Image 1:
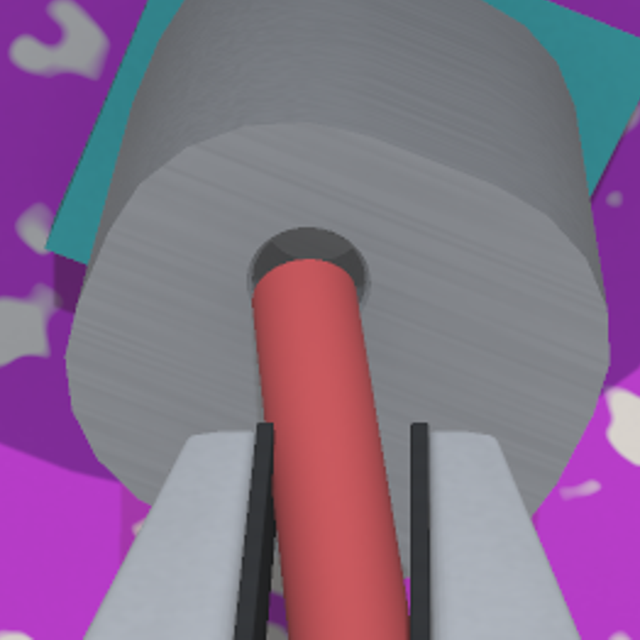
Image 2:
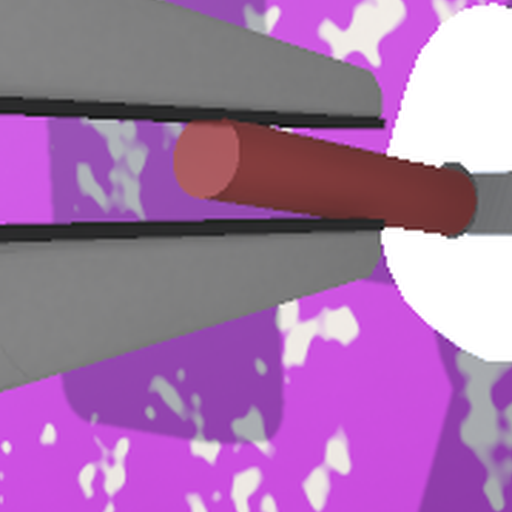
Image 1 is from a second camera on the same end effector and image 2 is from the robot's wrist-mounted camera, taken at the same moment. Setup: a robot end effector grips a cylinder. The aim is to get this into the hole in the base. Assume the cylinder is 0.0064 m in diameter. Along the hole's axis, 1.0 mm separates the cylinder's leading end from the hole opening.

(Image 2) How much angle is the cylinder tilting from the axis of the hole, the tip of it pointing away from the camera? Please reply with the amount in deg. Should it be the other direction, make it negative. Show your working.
Tip at [447, 202]
20 mm back along its center line: [298, 173]
If it were straight, that would be at [257, 204]
The difference has a component of 34.0 px closer to the camera
At about 7.33 px/mm, that's 34.0 / 7.33 = 4.6 mm
Its back end leans asin(4.6 / 20) = 13° that way, so its tip points farther from the camera
=> +13
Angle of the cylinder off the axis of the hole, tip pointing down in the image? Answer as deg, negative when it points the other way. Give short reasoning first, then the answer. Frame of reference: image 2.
Tip at [447, 202]
20 mm back along its center line: [298, 173]
If it were straight, that would be at [257, 204]
The difference has a component of 29.9 px up in the image
At about 12.16 px/mm, that's 29.9 / 12.16 = 2.5 mm
Its back end leans asin(2.5 / 20) = 7° that way, so its tip points down in the image
=> +7
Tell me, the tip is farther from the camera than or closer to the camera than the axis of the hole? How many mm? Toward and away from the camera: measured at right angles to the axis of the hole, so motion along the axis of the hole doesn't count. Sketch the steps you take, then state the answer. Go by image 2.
Image 2: tip at [447, 202], hole at [451, 200]
Image 1: tip at [304, 299], hole at [308, 282]
Let g be the gap along the axis, d the offset away from image 2's camera, and s the offset downward in image 2
s ≈ 0.2 mm
In image 2 it looks 0.4 mm out along the axis: 0.76 g + 0.65 d = 0.4
In image 1 it looks 1.0 mm out along the axis: 0.47 g - 0.88 d + 0.1 s = 1.0
Solving: g = 1.0 mm, d = -0.6 mm
=> 0.6 mm closer
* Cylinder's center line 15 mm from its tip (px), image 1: [329, 480]
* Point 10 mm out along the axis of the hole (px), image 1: [301, 366]
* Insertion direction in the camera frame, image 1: [0.00, -0.36, 0.93]
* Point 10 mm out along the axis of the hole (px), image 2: [363, 200]
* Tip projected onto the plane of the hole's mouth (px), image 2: [455, 202]
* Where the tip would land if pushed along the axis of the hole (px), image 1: [305, 291]
